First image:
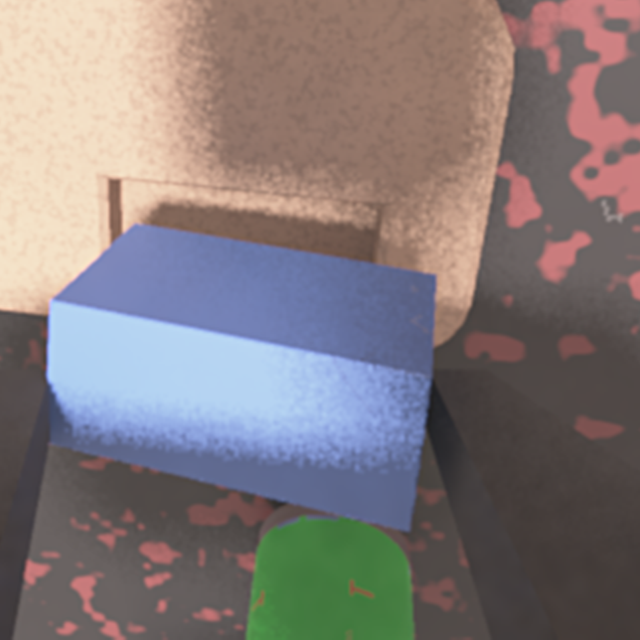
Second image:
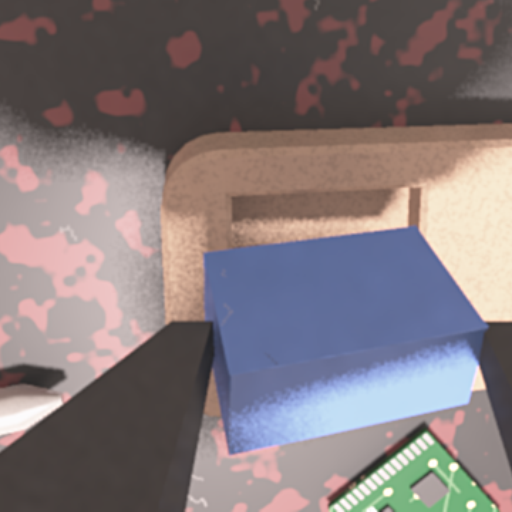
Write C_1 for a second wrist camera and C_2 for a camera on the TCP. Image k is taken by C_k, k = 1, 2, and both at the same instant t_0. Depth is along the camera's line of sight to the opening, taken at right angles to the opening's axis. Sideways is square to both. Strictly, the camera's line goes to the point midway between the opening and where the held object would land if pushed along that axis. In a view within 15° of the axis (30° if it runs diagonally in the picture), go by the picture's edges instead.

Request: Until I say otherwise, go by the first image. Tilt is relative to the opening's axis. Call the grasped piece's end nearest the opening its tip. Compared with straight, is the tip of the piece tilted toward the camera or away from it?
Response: The tip is tilted 13.6° away from the camera.

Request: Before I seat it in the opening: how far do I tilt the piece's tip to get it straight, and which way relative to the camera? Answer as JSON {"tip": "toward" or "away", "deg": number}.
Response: {"tip": "toward", "deg": 13.6}

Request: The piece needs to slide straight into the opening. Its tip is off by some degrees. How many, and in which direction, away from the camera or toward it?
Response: 13.6 degrees, away from the camera.

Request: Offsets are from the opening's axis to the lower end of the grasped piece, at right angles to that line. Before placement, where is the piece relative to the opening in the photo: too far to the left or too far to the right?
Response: It's too far to the right.

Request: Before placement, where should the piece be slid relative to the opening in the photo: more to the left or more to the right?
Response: It should be slid more to the left.

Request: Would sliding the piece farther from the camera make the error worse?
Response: No

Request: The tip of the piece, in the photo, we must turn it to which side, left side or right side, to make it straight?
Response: left
